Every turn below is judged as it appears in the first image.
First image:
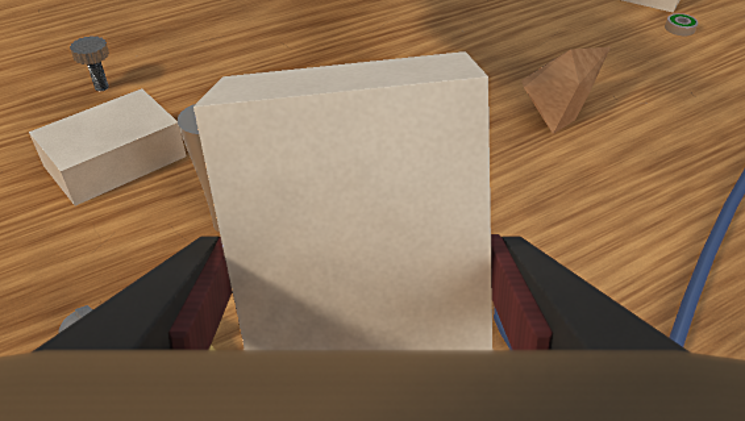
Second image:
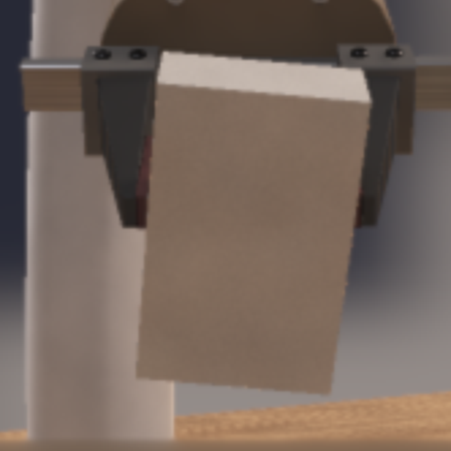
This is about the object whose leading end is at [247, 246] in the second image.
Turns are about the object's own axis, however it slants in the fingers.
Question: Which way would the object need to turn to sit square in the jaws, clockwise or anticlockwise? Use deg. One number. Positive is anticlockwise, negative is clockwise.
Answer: -5.7
